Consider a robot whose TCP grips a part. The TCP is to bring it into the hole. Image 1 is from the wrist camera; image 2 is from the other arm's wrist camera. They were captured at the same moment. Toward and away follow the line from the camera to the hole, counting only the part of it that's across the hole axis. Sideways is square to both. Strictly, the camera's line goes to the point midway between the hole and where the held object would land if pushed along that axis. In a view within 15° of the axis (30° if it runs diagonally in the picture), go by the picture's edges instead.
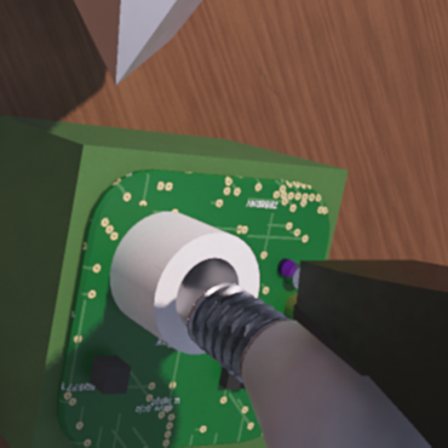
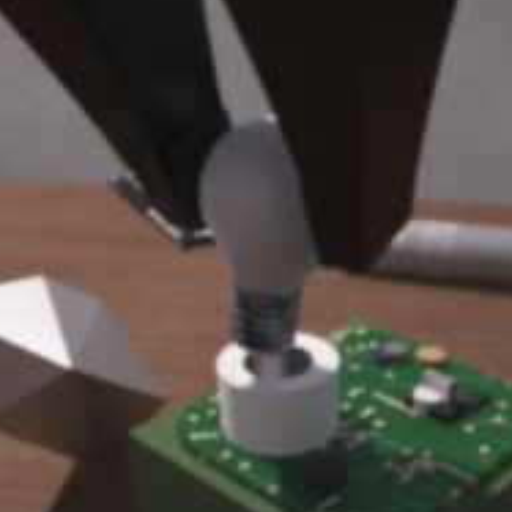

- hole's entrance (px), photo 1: (208, 294)
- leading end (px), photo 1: (215, 313)
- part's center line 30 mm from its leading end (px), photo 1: (388, 441)
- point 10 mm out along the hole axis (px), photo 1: (252, 318)
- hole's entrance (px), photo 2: (278, 360)
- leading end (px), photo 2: (262, 338)
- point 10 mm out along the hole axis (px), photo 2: (275, 311)
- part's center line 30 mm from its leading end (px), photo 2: (279, 175)
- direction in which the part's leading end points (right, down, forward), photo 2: [-0.15, 0.84, 0.52]
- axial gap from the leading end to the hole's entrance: 6 mm
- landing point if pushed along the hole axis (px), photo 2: (264, 370)
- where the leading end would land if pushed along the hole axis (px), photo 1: (188, 297)
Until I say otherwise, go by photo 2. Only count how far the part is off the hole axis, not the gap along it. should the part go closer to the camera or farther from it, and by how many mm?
farther from the camera, 3 mm
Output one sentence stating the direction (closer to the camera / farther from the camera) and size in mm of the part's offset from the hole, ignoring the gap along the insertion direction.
The part is 3 mm closer to the camera.
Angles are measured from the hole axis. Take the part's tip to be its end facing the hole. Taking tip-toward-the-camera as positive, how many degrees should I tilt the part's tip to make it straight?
3.4 degrees
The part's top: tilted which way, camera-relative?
Toward the camera.
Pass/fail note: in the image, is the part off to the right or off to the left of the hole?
Off to the left
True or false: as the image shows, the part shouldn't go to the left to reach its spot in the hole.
True
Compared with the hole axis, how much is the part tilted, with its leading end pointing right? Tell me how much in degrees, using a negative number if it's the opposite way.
-8.0
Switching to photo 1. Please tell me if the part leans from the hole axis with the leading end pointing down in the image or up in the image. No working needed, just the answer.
up
